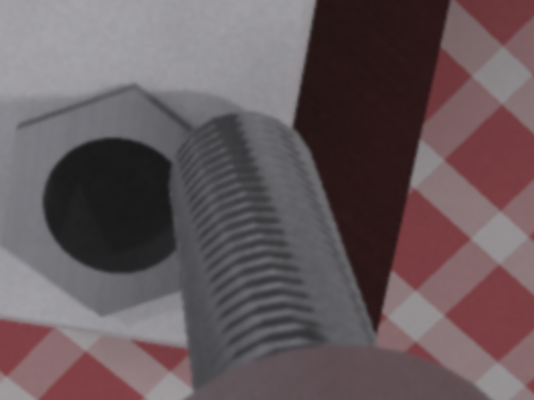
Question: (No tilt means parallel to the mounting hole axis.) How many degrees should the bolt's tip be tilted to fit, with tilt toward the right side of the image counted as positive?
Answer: 7°
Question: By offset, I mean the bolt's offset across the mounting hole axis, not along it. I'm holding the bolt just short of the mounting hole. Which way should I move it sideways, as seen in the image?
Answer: Left.
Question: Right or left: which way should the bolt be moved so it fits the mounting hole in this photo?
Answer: left
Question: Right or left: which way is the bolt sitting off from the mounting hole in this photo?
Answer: right
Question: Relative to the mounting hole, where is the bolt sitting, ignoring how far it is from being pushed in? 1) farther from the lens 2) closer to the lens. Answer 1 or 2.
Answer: 2
